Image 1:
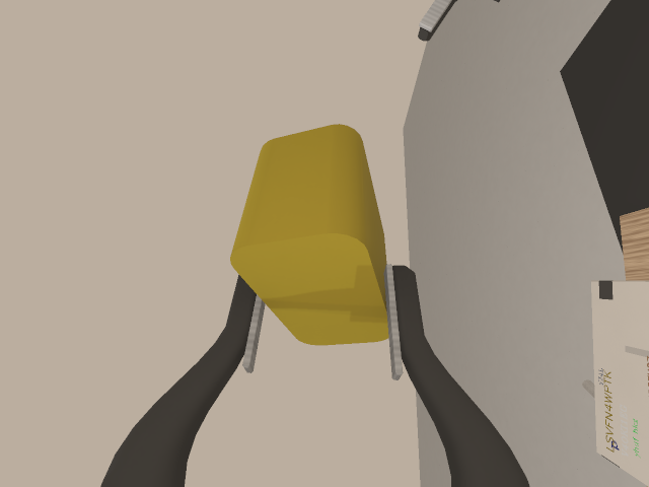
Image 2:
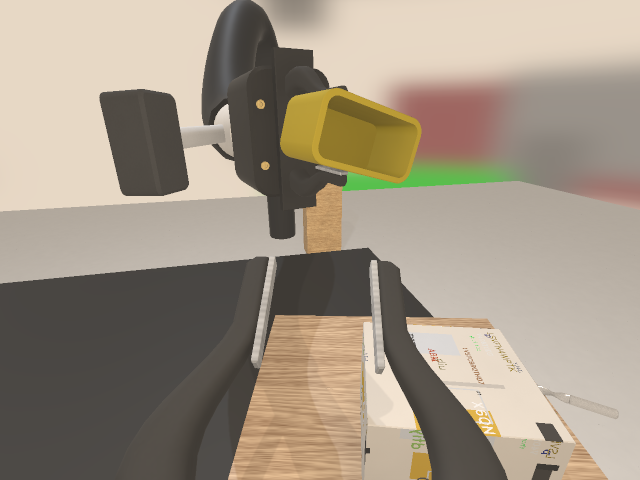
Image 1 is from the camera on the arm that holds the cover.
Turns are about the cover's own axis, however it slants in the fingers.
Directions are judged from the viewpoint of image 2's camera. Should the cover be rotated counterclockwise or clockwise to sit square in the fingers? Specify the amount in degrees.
Counterclockwise, 16 degrees
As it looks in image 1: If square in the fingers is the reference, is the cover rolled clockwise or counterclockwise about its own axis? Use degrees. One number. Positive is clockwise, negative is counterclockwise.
-16
